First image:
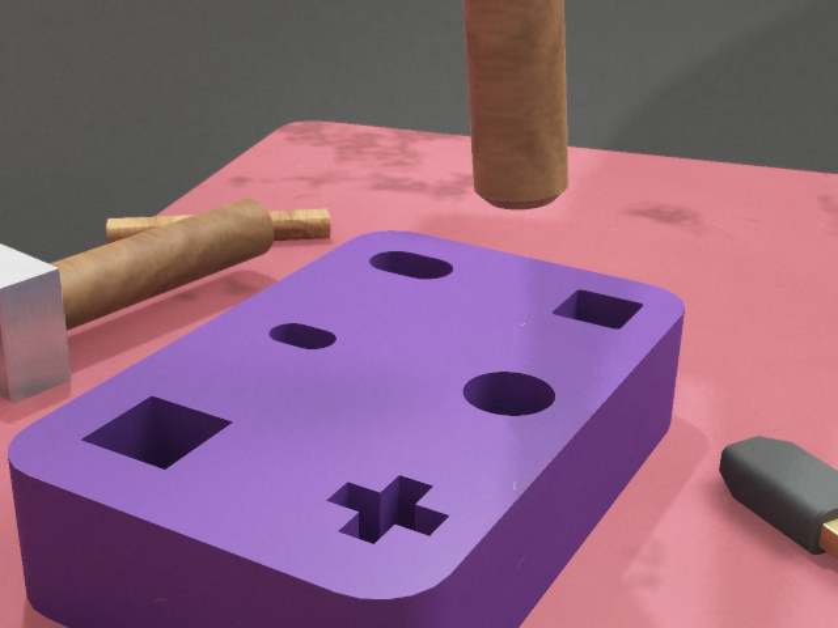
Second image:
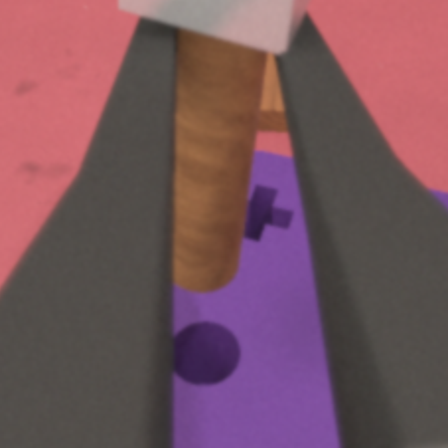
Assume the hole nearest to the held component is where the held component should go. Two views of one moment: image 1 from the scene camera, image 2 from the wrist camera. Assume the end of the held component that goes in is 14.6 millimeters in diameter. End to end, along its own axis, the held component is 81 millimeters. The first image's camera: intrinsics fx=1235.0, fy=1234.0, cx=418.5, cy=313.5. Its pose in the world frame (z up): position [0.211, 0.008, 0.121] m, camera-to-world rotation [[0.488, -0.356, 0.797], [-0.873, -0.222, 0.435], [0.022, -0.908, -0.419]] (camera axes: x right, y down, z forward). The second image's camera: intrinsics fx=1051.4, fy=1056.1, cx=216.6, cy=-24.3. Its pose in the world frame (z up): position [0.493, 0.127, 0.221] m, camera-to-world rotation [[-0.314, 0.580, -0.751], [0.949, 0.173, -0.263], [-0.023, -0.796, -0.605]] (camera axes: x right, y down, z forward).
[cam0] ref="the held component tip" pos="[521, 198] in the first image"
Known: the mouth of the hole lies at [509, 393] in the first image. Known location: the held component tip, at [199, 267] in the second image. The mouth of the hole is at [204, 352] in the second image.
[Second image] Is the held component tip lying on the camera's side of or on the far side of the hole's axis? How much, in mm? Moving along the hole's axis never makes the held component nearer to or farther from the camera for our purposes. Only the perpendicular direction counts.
3 mm to the camera's side

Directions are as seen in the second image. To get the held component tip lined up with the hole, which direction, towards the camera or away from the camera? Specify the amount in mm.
3 mm away

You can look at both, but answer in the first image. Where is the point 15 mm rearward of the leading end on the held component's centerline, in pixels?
[517, 103]

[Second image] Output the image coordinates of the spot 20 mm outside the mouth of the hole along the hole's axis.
[201, 293]

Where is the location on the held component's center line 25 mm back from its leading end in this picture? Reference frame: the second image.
[209, 175]

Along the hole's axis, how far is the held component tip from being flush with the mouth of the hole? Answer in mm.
33 mm

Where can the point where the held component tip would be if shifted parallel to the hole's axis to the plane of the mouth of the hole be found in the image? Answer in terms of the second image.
[205, 366]

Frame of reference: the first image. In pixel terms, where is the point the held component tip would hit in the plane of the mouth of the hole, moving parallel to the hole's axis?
[510, 384]
